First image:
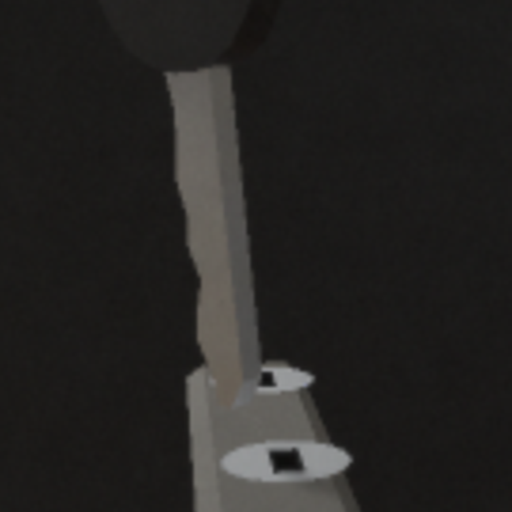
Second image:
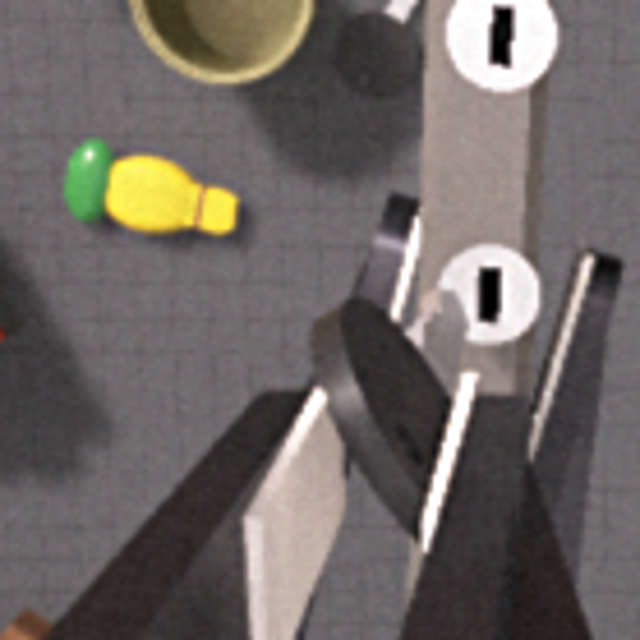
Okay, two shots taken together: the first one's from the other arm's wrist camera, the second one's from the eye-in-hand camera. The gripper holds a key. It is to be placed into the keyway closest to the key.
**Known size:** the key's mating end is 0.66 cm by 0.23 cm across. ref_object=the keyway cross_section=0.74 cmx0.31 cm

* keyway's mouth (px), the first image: x=286, y=460
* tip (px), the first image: x=234, y=404
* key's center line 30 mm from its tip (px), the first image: x=195, y=68
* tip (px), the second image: x=450, y=299
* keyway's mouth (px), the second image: x=489, y=295
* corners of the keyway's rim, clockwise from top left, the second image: x=478, y=265, x=503, y=266, x=500, y=324, x=475, y=322
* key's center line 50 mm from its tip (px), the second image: x=393, y=456
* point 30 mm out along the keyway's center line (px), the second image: x=485, y=373
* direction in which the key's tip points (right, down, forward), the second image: [0.01, -0.30, 0.96]
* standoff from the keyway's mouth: 6 mm
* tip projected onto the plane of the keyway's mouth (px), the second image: x=451, y=286
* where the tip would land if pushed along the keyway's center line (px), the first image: x=237, y=460
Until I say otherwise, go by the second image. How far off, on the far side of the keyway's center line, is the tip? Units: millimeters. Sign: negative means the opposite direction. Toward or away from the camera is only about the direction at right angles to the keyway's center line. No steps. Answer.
-1
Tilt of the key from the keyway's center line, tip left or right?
right
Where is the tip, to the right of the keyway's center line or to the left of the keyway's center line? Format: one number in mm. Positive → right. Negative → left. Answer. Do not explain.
-5
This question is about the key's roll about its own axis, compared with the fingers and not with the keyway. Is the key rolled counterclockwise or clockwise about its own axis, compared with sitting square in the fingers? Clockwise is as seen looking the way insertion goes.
counterclockwise
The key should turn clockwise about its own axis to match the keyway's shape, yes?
yes
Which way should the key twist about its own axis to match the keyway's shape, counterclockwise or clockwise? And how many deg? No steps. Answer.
clockwise, 34 degrees
